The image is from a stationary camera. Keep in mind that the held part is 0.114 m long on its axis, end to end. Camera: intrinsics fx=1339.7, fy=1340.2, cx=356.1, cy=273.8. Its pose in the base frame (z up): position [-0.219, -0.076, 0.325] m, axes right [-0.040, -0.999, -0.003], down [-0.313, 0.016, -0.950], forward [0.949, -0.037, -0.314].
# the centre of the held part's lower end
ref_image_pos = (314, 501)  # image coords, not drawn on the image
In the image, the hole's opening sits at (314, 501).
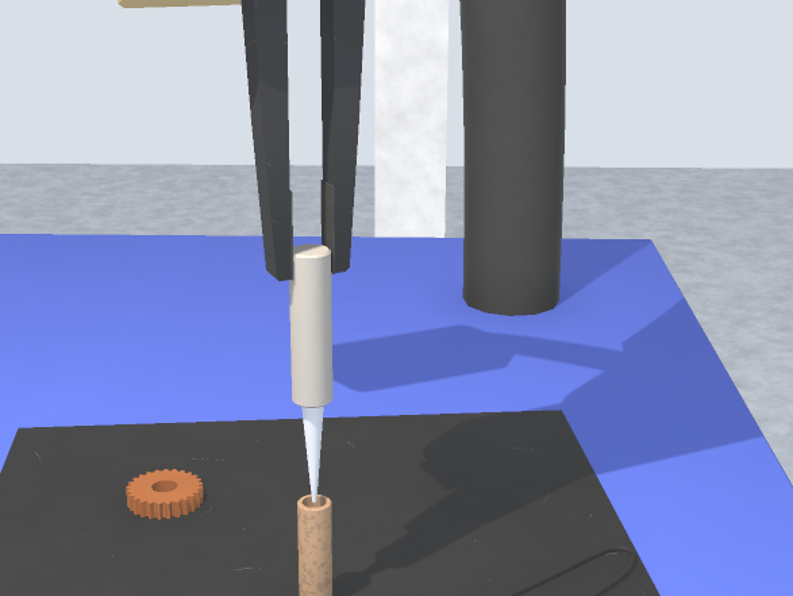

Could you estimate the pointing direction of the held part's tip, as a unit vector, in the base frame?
[0.00, 0.00, -1.00]

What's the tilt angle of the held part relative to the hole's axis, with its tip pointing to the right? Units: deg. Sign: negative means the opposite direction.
0.2

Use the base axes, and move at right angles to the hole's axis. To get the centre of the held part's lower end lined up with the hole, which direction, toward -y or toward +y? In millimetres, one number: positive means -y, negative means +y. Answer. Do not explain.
-0.1

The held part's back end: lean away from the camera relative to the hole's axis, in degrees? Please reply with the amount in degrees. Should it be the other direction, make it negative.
-0.1

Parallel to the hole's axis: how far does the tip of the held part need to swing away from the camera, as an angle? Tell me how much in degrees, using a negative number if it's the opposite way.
-0.1

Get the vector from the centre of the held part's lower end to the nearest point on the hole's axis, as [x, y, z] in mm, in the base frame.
[0.0, 0.1, 0.0]

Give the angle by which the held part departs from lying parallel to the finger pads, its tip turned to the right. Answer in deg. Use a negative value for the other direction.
0.2
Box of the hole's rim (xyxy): [302, 496, 326, 507]
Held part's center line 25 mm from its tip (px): (313, 449)
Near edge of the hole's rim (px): (314, 507)
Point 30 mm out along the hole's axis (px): (313, 438)
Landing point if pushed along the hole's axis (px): (314, 501)
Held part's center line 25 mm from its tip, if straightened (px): (313, 449)
